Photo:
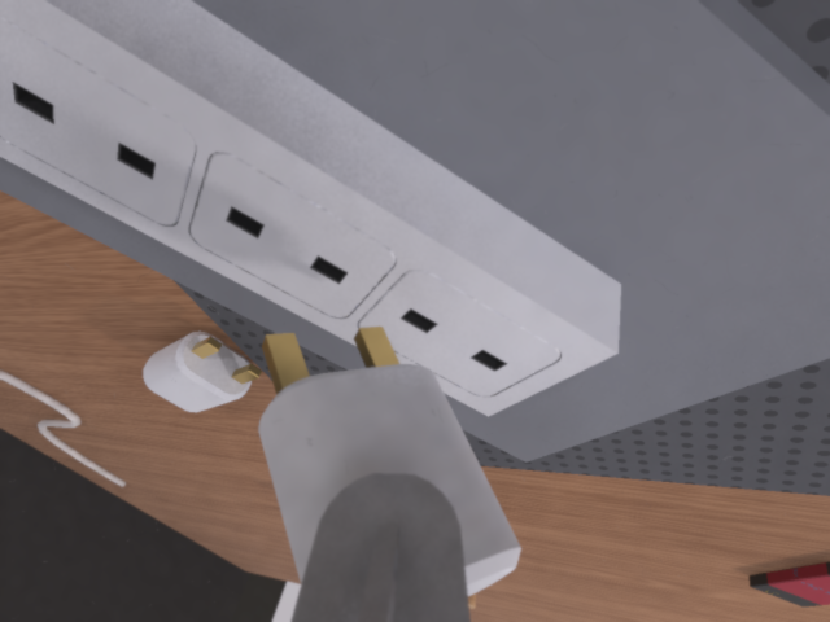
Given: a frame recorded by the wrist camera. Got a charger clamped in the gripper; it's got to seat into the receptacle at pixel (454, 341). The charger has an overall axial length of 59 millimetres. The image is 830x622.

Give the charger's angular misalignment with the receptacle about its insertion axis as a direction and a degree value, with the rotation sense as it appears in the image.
anticlockwise 4 deg
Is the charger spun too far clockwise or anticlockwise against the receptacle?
anticlockwise
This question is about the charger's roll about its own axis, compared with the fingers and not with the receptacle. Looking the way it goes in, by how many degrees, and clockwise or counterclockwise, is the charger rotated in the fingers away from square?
It's rotated 27° clockwise away from square.
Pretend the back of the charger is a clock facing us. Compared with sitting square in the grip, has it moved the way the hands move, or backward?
It has moved the way the hands move, 27°.
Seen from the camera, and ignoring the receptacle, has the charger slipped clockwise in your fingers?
Yes
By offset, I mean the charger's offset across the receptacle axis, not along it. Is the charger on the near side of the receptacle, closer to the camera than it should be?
Yes
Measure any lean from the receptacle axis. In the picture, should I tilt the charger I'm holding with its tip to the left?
No
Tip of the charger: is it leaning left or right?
Left.
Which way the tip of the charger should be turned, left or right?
It should be turned to the right.
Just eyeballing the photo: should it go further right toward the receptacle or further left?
It should go further right.
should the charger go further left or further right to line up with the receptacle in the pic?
further right
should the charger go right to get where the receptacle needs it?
yes
